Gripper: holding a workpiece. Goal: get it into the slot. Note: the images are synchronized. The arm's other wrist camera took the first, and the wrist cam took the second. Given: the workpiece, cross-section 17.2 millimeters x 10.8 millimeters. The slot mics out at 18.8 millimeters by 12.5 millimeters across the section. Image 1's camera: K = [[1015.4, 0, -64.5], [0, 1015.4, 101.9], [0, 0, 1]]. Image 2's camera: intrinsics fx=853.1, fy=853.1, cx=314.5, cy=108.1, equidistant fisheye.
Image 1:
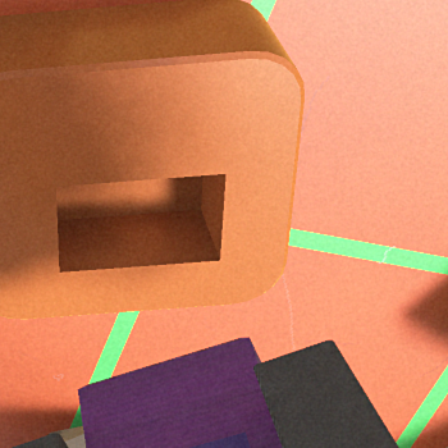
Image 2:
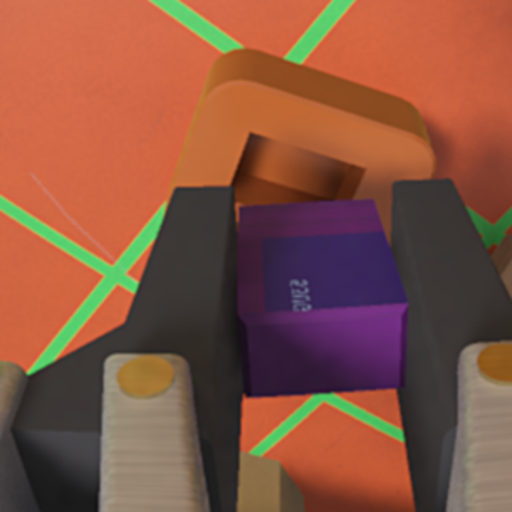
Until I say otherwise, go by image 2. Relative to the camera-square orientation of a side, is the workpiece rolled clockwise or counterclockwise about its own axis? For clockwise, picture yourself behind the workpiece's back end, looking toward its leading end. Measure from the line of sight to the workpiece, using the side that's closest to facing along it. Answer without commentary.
Clockwise
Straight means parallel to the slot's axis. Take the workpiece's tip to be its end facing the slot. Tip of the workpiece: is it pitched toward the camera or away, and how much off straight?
Away, 6.7°
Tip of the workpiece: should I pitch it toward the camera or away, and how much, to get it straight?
Toward, 6.7°
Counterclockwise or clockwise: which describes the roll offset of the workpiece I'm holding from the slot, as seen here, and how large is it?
Counterclockwise, 21.5°.
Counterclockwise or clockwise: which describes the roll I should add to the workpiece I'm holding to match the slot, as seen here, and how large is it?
Clockwise, 21.5°.
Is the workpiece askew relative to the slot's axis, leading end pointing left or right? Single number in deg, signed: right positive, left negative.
-2.8
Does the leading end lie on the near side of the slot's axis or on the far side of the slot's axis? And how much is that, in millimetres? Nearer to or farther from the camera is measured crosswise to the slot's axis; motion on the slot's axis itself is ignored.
3.9 mm to the near side
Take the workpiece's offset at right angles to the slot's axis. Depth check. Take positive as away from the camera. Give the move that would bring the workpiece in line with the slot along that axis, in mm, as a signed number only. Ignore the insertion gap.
+3.9
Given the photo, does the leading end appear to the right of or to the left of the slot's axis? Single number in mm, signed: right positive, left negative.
1.4
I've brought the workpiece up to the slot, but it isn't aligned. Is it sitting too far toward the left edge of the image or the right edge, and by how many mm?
The right edge, 1.4 mm
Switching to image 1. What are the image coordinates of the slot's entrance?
[140, 224]
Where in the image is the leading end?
[177, 386]
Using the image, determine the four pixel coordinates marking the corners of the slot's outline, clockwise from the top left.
[56, 186], [226, 173], [220, 260], [59, 272]
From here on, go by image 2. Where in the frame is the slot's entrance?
[294, 184]
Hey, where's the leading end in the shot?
[306, 237]
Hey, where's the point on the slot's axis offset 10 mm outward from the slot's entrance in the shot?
[295, 219]
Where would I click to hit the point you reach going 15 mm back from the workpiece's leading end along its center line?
[315, 296]
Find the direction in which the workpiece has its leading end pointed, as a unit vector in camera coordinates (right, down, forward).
[-0.08, -0.31, 0.95]
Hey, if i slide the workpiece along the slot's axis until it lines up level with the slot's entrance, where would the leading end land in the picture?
[303, 161]
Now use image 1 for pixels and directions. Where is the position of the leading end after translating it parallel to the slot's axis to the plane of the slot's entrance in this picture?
[140, 253]
